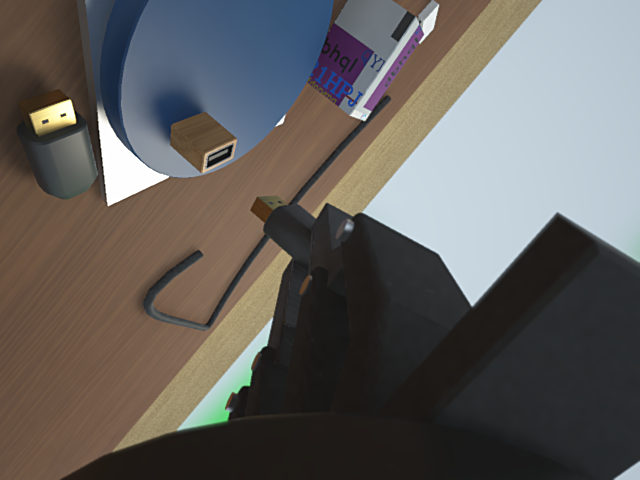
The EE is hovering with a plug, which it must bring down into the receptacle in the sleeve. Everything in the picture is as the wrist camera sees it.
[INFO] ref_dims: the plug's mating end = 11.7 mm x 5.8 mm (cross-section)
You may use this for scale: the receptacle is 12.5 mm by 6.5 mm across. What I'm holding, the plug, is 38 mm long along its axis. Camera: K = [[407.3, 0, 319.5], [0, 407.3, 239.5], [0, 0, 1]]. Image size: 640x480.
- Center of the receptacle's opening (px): (219, 156)
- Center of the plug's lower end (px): (263, 202)
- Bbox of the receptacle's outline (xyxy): [206, 143, 233, 168]
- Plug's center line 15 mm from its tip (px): (294, 228)
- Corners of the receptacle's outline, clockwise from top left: (208, 155), (233, 143), (230, 156), (206, 168)
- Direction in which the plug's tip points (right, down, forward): [-0.73, -0.61, 0.31]
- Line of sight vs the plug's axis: 63°
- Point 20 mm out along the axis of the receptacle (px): (257, 188)
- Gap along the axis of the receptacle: 29 mm
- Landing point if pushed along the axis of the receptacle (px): (206, 152)
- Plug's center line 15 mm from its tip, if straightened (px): (295, 230)
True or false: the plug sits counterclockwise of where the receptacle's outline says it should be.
False.
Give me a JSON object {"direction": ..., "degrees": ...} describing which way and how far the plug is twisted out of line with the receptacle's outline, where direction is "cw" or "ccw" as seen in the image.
{"direction": "cw", "degrees": 25}
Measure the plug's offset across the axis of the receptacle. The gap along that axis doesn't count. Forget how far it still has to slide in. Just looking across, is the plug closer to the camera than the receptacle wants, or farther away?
closer
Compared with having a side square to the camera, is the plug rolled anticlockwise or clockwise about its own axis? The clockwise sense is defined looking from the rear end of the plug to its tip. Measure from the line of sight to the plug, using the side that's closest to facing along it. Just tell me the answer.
Anticlockwise
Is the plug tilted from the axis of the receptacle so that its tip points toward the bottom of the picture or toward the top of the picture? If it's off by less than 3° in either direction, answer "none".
none
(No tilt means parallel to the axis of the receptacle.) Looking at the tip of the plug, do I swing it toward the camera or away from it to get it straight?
Toward
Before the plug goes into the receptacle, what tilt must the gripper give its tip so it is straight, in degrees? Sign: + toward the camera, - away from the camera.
+7°
